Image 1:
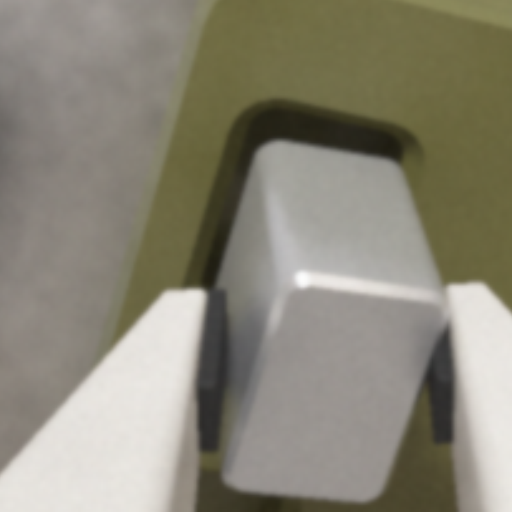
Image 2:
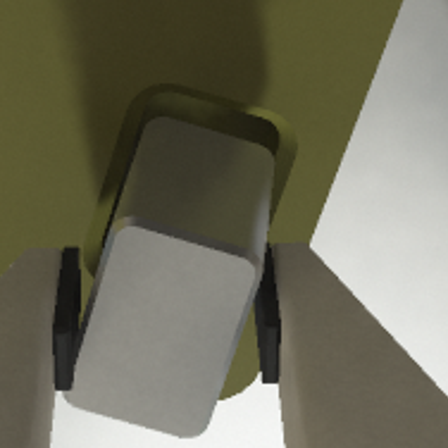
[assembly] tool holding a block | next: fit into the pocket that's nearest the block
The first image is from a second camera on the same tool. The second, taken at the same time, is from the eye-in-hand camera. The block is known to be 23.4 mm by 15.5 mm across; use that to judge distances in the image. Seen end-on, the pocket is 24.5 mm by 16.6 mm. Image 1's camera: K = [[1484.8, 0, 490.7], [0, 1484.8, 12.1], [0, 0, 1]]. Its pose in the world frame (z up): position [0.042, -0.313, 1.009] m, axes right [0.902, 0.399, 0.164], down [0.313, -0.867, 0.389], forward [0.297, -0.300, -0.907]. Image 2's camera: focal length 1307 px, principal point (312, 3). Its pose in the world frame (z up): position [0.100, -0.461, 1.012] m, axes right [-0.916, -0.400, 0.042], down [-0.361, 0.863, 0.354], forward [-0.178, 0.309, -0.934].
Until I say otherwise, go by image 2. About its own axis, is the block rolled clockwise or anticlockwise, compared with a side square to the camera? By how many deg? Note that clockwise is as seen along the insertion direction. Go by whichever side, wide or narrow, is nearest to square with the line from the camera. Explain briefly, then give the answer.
Across its leading end, its midline runs from (129, 197) to (244, 232)
Square to the camera, that would run from (128, 202) to (246, 228)
So it's rolled about 5° clockwise
So: Clockwise, 5°

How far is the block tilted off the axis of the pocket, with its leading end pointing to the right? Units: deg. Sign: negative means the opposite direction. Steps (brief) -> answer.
Leading end at (187, 215)
20 mm back along its center line: (165, 310)
If it were straight, that would be at (177, 313)
The difference has a component of 13.0 px to the left
At about 9.79 px/mm, that's 13.0 / 9.79 = 1.3 mm
Its back end leans asin(1.3 / 20) = 4° that way, so its leading end points to the right
So: 4

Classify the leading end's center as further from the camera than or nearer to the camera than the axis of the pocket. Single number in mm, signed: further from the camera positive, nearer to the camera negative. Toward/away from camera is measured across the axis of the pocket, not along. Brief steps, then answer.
Image 2: leading end at (187, 215), pocket at (188, 201)
Image 1: leading end at (304, 246), pocket at (302, 230)
Let g be the gap along the axis, d the offset away from image 2's camera, and s the offset to the right in image 2
s ≈ 0.0 mm
In image 2 it looks 1.6 mm out along the axis: 0.49 g + 0.87 d = 1.6
In image 1 it looks 1.6 mm out along the axis: 0.52 g - 0.84 d - 0.13 s = 1.6
Solving: g = 3.2 mm, d = 0.1 mm
So: 0.1

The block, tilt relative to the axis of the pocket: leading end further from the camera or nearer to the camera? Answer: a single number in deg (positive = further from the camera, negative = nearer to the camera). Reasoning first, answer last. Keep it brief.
Leading end at (187, 215)
20 mm back along its center line: (165, 310)
If it were straight, that would be at (177, 313)
The difference has a component of 2.4 px nearer to the camera
At about 8.31 px/mm, that's 2.4 / 8.31 = 0.3 mm
Its back end leans asin(0.3 / 20) = 1° that way, so its leading end points further from the camera
So: 1

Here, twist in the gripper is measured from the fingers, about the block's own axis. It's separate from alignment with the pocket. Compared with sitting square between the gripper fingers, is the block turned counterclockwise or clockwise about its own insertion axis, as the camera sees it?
Clockwise

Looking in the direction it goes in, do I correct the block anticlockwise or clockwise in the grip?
anticlockwise
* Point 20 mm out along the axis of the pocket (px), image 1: (312, 343)
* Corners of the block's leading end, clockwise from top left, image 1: (264, 141), (400, 165), (340, 342), (209, 325)
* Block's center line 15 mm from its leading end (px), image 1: (322, 333)
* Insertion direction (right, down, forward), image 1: [-0.16, -0.39, 0.91]
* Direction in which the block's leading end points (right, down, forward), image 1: [-0.23, -0.40, 0.89]
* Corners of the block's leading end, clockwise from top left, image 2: (154, 116), (272, 151), (218, 309), (104, 276)
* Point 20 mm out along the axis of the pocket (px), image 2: (179, 296)
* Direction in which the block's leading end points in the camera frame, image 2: [0.02, -0.33, 0.94]
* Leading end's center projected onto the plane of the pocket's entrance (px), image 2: (188, 201)
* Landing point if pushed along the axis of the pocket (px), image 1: (302, 229)
